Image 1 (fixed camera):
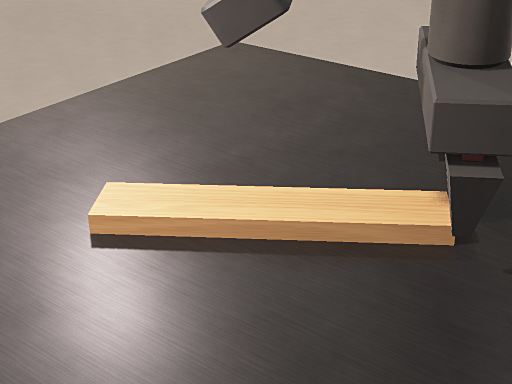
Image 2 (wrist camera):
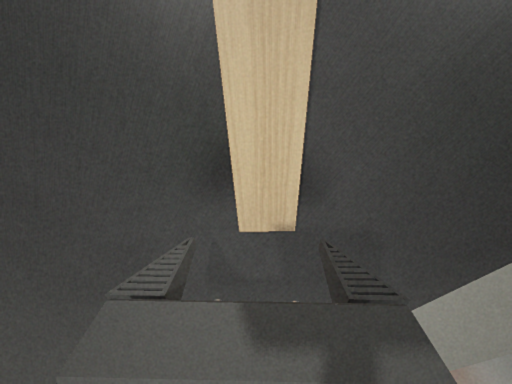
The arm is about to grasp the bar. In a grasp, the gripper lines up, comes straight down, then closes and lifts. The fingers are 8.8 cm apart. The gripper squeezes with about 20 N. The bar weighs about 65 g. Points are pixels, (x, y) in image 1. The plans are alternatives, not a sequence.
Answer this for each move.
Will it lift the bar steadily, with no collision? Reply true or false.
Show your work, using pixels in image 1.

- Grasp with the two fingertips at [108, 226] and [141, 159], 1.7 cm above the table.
Way in: clear.
Between the pads: nothing. They close 0.5 cm short of it.
Answer: false

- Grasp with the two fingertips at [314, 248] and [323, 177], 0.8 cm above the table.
Way in: clear.
The fingers overlap it by 0.4 cm from their tips.
Width at the pads: 4.2 cm
Once gripped, the pads press on it head-on.
Weight: about 65 g
Center of mass: [271, 212], 2.8 cm horizontally from the middle of where it's gripped
The pads can hold that.
Answer: true

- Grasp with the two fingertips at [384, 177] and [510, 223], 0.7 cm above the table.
Way in: clear.
The fingers overlap it by 0.5 cm from their tips.
They meet a corner or a slope.
That's too steep for friction to hold.
Answer: false

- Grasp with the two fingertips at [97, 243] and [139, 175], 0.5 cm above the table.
Way in: clear.
The fingers overlap it by 0.8 cm from their tips.
Width at the pads: 4.1 cm
Once gripped, the pads press on it head-on.
Weight: about 65 g
Center of mass: [271, 212], 9.1 cm horizontally from the middle of where it's gripped
The pads can hold that.
Answer: true

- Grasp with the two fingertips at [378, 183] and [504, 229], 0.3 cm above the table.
Way in: clear.
The fingers overlap it by 0.9 cm from their tips.
They meet a corner or a slope.
That's too steep for friction to hold.
Answer: false

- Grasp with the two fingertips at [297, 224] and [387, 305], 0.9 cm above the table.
Way in: a finger hits the bar at [292, 221].
Answer: false

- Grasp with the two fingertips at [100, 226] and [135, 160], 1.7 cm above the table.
Way in: clear.
Between the pads: nothing. They close 0.4 cm short of it.
Answer: false
